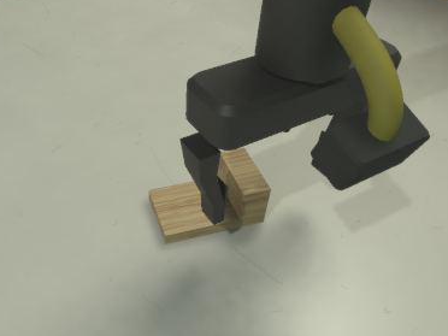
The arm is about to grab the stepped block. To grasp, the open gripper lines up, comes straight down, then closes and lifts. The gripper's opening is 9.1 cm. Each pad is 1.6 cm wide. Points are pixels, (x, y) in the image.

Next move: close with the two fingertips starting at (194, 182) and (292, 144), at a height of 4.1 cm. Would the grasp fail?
Yes.
